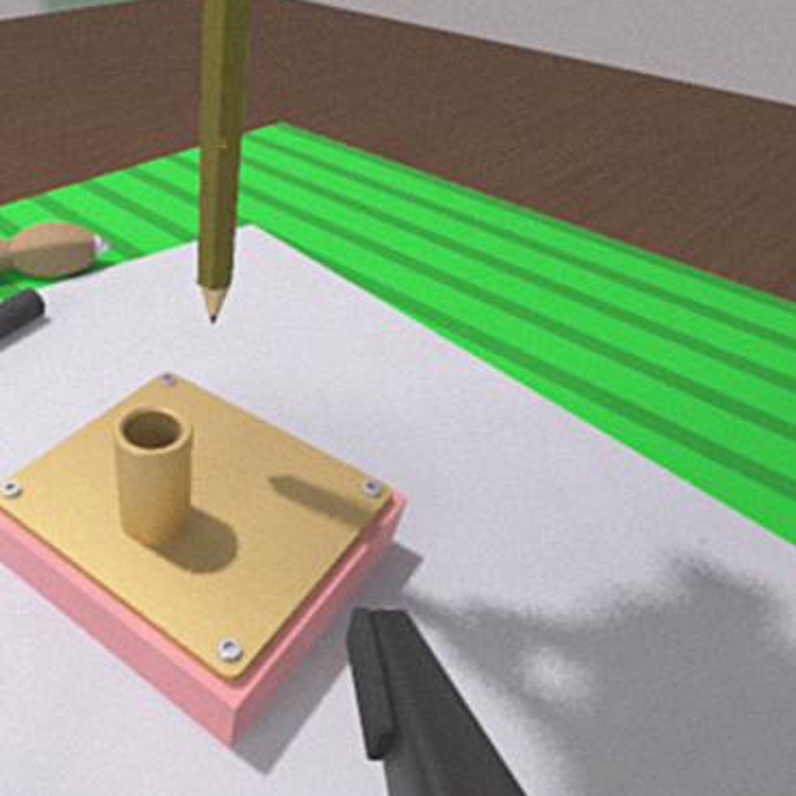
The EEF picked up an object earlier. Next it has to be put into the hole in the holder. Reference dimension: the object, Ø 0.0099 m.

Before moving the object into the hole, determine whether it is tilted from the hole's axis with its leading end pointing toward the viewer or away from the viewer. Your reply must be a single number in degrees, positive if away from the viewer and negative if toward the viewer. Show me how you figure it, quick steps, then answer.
If it were straight, the object would be seen about 58° from end-on
It's seen about 58° from end-on
Its rear end leans 58 - 58 = 0°
Answer: 0
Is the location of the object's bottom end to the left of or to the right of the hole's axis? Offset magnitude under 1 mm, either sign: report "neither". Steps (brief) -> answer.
Leading end at (213, 323), hole at (152, 427)
Gap along the axis ≈ 12.3 mm
Pushed straight in, it lands at (211, 361)
Its miss has a component of 57.7 px to the right
Scale that way ≈ 3.8 px/mm
Offset = 57.7 / 3.8 = 15.2 mm
Answer: right
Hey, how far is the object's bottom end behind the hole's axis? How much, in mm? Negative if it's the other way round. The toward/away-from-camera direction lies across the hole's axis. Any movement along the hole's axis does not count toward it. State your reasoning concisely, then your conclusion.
Leading end at (213, 323), hole at (152, 427)
Gap along the axis ≈ 12.3 mm
Pushed straight in, it lands at (211, 361)
Its miss has a component of 66.2 px away from the viewer
Scale that way ≈ 2.37 px/mm
Offset = 66.2 / 2.37 = 27.9 mm
Answer: 27.9
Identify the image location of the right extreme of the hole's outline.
(181, 427)
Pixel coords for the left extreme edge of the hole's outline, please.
(123, 426)
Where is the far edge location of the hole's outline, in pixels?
(153, 408)
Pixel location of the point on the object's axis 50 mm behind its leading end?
(222, 119)
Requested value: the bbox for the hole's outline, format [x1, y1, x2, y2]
[123, 408, 181, 446]
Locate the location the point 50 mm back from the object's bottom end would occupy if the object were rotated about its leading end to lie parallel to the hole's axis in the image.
(222, 119)
